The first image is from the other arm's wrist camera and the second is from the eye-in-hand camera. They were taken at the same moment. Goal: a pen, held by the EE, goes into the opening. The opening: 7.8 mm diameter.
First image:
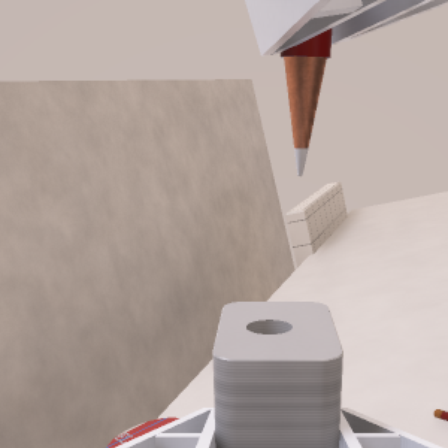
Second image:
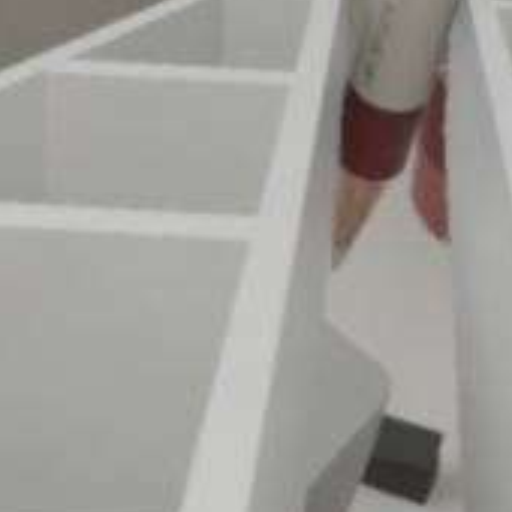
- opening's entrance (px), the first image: (269, 326)
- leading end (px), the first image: (300, 176)
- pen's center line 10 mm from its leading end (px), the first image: (303, 107)
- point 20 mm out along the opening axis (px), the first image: (269, 204)
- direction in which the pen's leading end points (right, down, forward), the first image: [-0.03, 0.92, 0.38]
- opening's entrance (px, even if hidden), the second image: (243, 406)
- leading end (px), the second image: (333, 268)
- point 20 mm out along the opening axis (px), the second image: (276, 280)
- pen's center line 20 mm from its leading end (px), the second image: (377, 125)
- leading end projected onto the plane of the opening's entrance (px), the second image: (289, 421)
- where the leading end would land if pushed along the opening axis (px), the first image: (297, 322)
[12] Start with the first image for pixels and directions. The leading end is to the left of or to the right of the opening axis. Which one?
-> right
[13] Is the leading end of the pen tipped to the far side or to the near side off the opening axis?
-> far side
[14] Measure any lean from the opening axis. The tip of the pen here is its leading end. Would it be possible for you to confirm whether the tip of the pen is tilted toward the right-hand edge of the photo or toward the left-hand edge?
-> It is tilted toward the left-hand edge.
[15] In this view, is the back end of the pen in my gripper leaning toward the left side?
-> No
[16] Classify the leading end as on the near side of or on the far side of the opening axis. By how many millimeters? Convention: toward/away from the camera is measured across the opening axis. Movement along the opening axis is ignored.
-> 2.3 mm to the far side
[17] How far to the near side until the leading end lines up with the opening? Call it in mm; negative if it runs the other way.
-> 2.3
